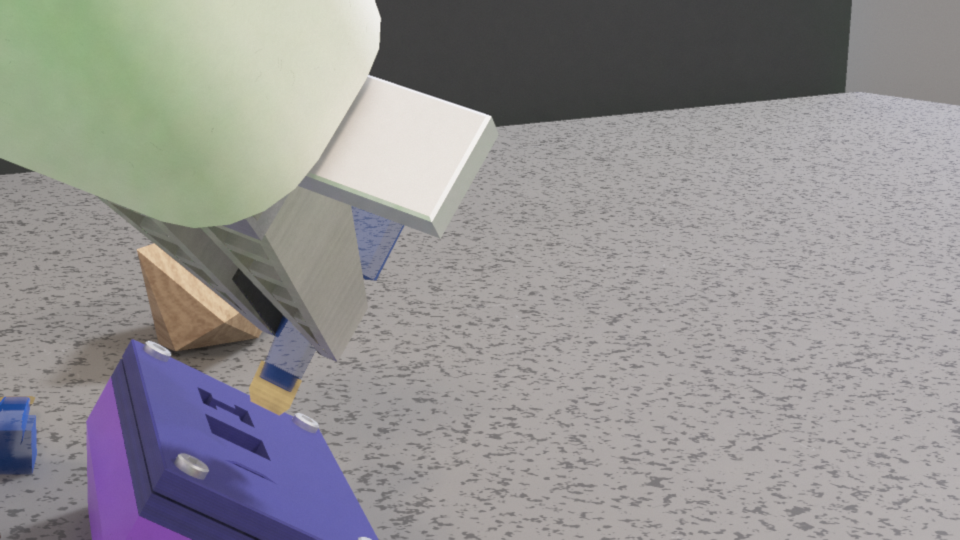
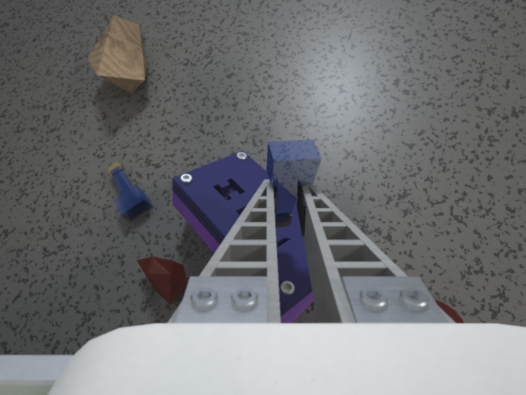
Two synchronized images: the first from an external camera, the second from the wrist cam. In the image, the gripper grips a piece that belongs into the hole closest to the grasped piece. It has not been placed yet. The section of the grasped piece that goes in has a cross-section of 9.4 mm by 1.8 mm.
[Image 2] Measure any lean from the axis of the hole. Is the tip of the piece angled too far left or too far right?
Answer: Too far right

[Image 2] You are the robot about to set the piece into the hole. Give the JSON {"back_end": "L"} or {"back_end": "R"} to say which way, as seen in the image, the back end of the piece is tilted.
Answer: {"back_end": "L"}

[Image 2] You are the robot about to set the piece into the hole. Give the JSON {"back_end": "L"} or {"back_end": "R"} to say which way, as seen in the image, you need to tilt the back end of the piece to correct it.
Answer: {"back_end": "R"}

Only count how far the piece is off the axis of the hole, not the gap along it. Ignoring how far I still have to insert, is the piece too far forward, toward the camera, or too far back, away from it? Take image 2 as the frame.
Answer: It's too far forward.

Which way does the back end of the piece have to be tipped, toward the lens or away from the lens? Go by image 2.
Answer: Away from the lens

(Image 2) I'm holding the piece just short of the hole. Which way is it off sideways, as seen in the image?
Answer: Left.

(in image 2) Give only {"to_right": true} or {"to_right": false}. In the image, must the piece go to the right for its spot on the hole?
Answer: {"to_right": true}

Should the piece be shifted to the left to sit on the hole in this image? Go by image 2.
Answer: No

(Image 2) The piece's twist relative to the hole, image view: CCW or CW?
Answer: CW

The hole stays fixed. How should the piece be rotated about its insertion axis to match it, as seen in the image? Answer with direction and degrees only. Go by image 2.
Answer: counterclockwise 30.3 degrees
